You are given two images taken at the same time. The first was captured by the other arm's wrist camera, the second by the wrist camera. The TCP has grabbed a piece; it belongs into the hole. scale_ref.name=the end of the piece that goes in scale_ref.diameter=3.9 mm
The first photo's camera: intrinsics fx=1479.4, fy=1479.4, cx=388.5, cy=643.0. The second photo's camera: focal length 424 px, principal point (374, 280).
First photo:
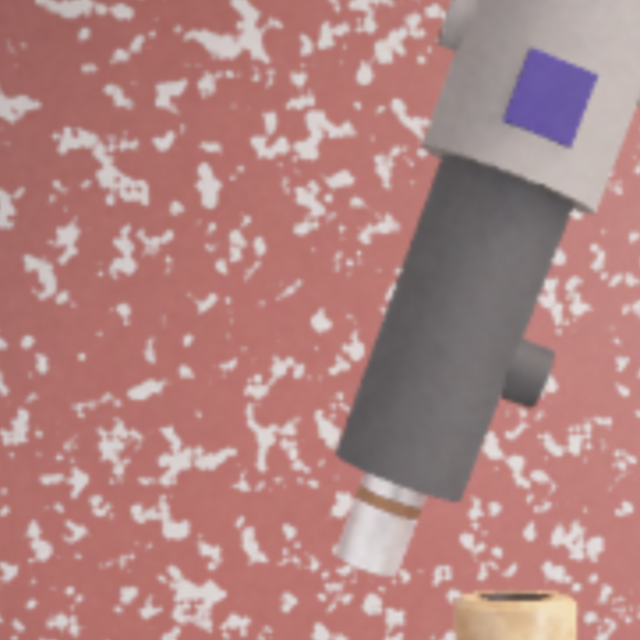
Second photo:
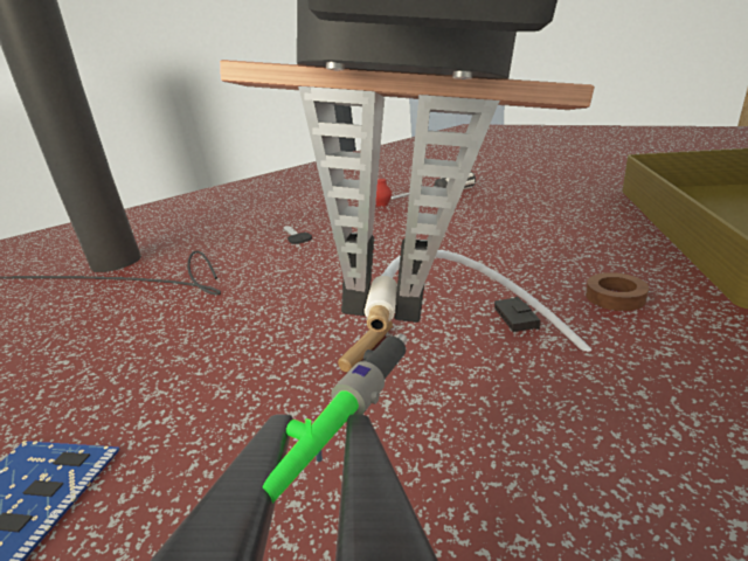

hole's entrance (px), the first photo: (515, 596)
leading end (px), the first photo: (365, 564)
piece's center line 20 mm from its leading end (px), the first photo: (488, 233)
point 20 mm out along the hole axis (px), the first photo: (516, 233)
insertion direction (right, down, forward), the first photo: [0.01, 0.99, 0.15]
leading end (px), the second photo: (401, 338)
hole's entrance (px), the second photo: (377, 324)
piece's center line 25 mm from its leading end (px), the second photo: (365, 381)
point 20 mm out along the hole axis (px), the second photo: (369, 366)
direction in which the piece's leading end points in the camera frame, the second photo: [0.46, -0.36, 0.81]
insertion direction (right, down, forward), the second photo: [0.12, -0.51, 0.85]
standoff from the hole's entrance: 2 mm
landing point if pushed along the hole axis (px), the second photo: (402, 335)
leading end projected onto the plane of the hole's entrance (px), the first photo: (366, 591)

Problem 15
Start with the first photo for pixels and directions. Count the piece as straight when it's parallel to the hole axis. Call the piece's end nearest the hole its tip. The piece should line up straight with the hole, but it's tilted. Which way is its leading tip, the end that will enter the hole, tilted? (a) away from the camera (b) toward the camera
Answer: a

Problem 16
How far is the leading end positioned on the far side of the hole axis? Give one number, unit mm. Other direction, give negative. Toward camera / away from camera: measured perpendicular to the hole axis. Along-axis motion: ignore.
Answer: 3

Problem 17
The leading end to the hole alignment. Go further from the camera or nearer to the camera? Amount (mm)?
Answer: 3 mm nearer

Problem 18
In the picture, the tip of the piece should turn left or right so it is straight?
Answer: right

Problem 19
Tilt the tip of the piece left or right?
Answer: Right
